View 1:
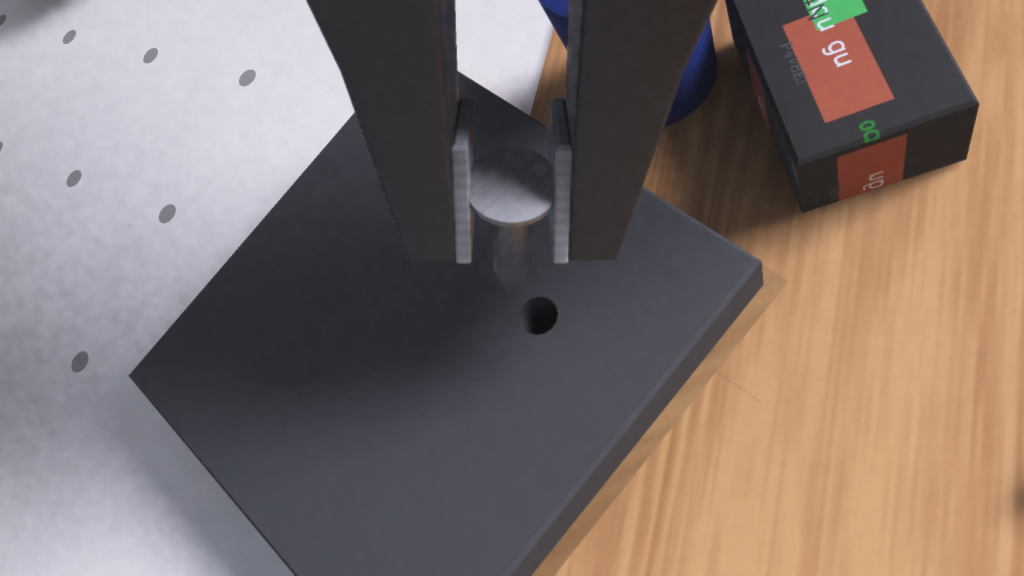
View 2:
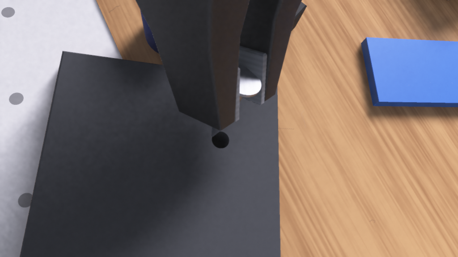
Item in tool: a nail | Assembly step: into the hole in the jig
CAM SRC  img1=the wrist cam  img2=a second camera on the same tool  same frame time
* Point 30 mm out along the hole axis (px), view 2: (243, 109)
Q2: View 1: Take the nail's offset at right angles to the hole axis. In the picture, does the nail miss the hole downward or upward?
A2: It misses upward in the picture.
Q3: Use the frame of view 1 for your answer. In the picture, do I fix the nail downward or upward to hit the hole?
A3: Fix it downward in the picture.
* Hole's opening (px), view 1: (538, 315)
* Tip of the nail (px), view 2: (212, 135)
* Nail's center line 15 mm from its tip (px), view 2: (227, 107)
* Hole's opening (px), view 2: (220, 139)
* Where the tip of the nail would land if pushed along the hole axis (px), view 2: (210, 139)
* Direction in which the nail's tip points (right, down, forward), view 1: [0.00, 0.51, 0.86]
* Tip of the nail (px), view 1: (512, 294)
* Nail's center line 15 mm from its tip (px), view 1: (512, 240)
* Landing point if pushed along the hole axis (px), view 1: (520, 303)
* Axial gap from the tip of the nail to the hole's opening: 4.5 mm
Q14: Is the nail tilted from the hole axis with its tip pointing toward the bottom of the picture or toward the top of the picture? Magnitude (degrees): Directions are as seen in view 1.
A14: 10° down
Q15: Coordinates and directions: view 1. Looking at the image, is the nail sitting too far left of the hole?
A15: Yes
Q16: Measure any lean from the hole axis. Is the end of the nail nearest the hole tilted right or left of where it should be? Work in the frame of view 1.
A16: left
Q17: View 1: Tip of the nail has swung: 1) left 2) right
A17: 1
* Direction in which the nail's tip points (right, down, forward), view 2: [-0.34, 0.59, 0.73]
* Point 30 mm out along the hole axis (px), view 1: (472, 243)
